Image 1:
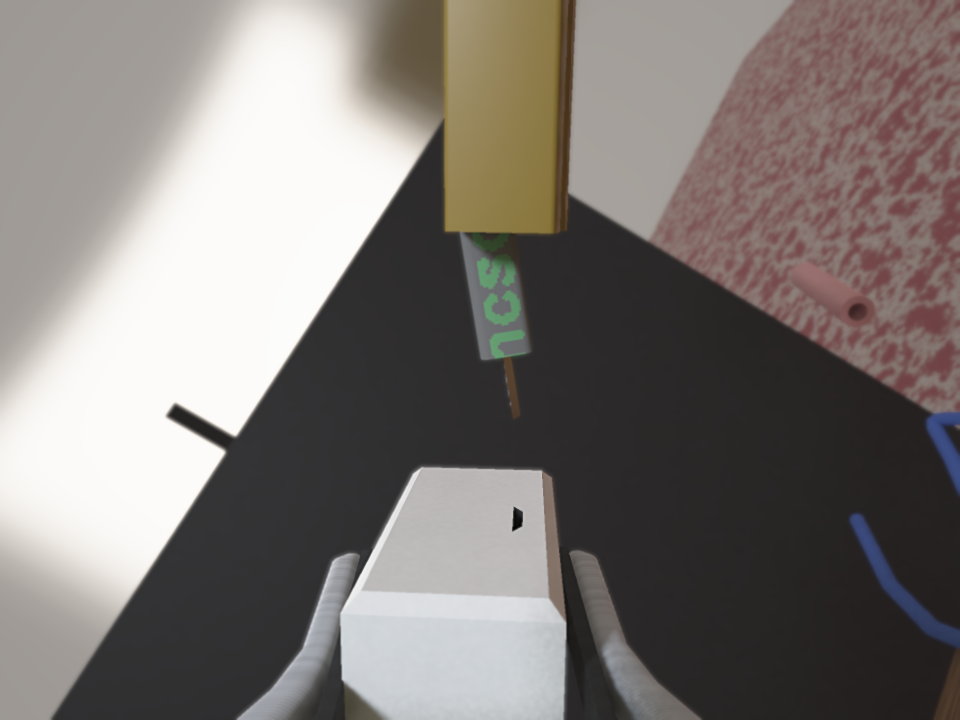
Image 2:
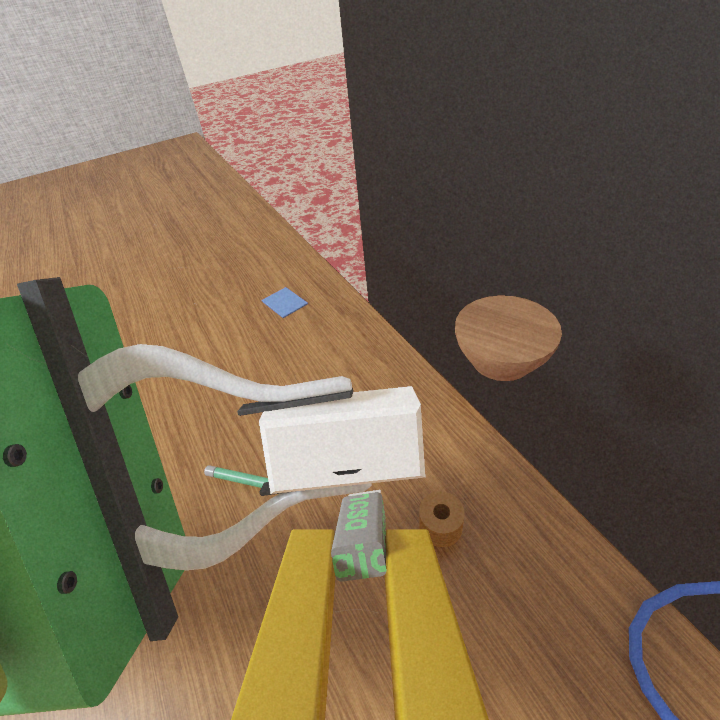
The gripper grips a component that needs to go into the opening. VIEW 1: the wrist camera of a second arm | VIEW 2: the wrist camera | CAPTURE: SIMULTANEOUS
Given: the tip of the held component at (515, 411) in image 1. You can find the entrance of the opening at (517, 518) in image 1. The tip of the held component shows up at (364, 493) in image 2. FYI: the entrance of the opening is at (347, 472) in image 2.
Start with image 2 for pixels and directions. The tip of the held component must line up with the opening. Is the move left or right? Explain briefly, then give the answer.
Tip at (364, 493), opening at (347, 472)
Gap along the axis ≈ 11.7 mm
Pushed straight in, it lands at (362, 468)
Its miss has a component of 15.6 px right
Scale that way ≈ 4.02 px/mm
Offset = 15.6 / 4.02 = 3.9 mm
Answer: left
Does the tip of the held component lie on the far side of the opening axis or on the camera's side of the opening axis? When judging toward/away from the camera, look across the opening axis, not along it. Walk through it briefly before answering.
Image 2: tip at (364, 493), opening at (347, 472)
Image 1: tip at (515, 411), opening at (517, 518)
Let g be the gap along the axis, d the offset away from image 2's camera, and s the offset to the right in image 2
s ≈ 3.9 mm
In image 2 it looks 4.8 mm out along the axis: 0.47 g + 0.88 d - 0.03 s = 4.8
In image 1 it looks 12.4 mm out along the axis: 0.93 g - 0.02 d + 0.37 s = 12.4
Solving: g = 11.8 mm, d = -0.7 mm
Answer: camera's side
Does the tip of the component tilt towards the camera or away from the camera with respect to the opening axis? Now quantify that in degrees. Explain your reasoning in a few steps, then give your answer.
Tip at (364, 493)
20 mm back along its center line: (361, 536)
If it were straight, that would be at (370, 552)
The difference has a component of 15.3 px towards the camera
At about 4.79 px/mm, that's 15.3 / 4.79 = 3.2 mm
Its rear end leans asin(3.2 / 20) = 9° that way, so its tip points away from the camera
Answer: 9 degrees away
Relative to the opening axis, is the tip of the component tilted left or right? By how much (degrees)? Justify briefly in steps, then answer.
Tip at (364, 493)
20 mm back along its center line: (361, 536)
If it were straight, that would be at (370, 552)
The difference has a component of 8.6 px left
At about 5.52 px/mm, that's 8.6 / 5.52 = 1.6 mm
Its rear end leans asin(1.6 / 20) = 5° that way, so its tip points right
Answer: 5 degrees right
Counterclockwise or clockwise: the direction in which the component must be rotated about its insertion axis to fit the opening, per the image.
clockwise
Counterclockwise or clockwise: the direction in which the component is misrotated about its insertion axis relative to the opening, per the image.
counterclockwise
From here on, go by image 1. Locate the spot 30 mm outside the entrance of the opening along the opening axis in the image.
(521, 254)
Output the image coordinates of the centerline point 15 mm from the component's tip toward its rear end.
(495, 285)
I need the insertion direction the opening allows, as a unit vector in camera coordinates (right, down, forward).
[-0.01, 0.99, 0.15]
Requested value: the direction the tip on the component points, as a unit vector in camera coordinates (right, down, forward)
[0.16, 0.96, 0.21]
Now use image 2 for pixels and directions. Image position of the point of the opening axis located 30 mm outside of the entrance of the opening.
(349, 551)
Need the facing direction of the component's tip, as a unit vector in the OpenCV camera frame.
[0.05, -0.09, 0.99]
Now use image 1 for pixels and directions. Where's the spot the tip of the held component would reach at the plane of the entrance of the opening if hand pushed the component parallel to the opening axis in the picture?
(513, 506)
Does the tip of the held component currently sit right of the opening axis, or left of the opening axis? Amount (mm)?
0.5 mm left
